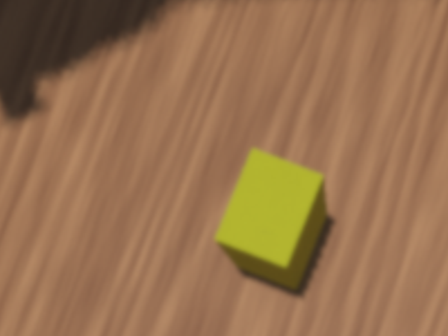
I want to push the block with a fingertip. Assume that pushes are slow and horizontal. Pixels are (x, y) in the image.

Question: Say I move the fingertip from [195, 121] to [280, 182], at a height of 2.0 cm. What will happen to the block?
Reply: It slides, and turns clockwise by about 35° (seen from above).
